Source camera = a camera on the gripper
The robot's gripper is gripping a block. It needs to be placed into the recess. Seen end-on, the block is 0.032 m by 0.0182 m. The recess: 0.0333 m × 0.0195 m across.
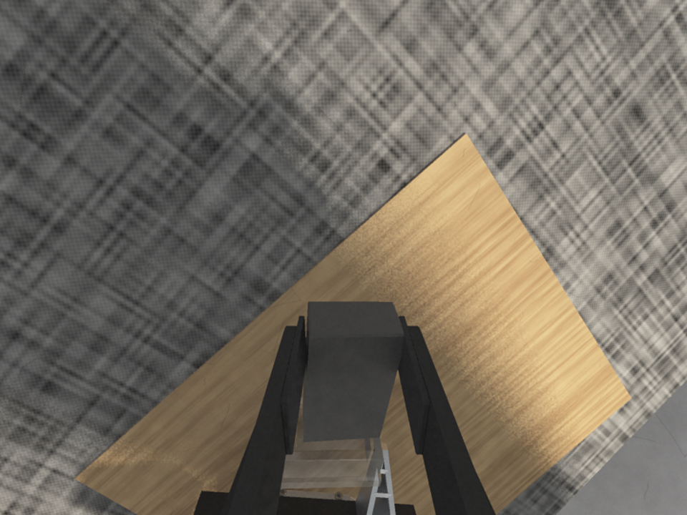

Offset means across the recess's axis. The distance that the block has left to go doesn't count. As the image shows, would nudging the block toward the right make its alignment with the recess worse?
Yes

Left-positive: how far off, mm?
-2 mm

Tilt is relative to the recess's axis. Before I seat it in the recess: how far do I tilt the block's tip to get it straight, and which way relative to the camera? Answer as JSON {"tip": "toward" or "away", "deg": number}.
{"tip": "away", "deg": 3}

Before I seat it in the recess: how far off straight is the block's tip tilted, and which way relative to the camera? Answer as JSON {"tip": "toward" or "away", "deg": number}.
{"tip": "toward", "deg": 3}

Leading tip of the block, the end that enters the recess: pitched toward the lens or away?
Toward the lens

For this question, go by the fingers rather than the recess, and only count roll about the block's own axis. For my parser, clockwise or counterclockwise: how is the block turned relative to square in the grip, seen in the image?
counterclockwise

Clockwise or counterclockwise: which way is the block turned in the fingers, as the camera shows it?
counterclockwise

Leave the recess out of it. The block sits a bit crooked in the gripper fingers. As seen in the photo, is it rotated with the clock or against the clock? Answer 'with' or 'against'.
against

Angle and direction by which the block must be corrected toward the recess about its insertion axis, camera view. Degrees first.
3° clockwise

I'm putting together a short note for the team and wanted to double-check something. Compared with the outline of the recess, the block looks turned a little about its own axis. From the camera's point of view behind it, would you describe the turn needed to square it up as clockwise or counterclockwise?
Clockwise

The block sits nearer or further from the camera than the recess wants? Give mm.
Nearer, 3 mm.
